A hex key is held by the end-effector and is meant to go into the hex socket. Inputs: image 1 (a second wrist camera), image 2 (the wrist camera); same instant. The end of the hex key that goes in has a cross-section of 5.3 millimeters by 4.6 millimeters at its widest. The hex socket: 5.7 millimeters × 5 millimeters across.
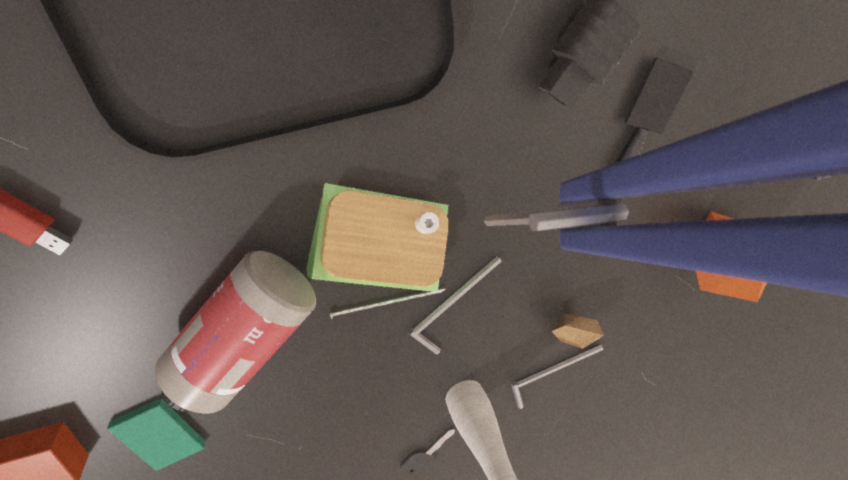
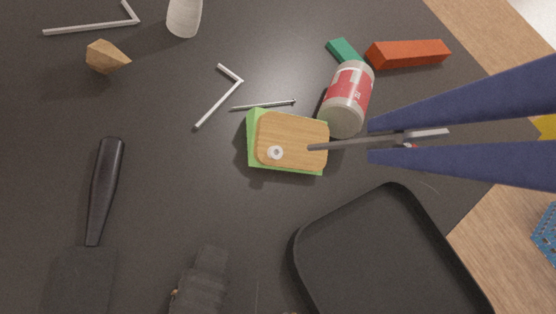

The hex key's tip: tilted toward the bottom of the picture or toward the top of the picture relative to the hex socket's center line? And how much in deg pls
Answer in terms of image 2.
0°

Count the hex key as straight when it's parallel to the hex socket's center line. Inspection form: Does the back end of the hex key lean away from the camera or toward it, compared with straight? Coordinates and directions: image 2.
The back end leans 2° away from the camera.

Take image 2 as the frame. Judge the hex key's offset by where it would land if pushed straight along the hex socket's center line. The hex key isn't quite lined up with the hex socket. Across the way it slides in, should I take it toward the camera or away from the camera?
away

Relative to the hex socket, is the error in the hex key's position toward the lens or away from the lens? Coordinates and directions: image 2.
Toward the lens

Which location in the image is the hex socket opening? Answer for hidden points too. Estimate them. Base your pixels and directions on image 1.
(429, 222)

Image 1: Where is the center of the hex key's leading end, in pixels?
(488, 220)

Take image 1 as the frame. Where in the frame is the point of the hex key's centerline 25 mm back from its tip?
(517, 218)

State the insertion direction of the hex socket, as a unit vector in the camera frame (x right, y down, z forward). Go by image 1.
[-0.37, -0.01, 0.93]

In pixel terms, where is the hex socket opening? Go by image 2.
(276, 152)

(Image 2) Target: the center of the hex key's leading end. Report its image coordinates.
(309, 147)

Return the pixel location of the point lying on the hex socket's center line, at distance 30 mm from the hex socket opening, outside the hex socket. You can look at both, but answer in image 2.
(292, 151)

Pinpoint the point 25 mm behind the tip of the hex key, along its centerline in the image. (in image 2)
(331, 145)

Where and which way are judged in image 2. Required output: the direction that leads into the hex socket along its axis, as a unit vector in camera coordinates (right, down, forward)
[-0.40, 0.01, 0.92]

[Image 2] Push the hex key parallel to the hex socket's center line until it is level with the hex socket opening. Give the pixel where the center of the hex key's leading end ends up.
(273, 151)

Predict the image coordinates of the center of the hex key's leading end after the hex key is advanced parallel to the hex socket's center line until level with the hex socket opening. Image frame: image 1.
(434, 224)

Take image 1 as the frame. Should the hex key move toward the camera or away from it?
toward

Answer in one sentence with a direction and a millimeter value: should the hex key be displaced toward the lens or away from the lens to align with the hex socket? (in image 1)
It should be displaced 3 mm toward the lens.
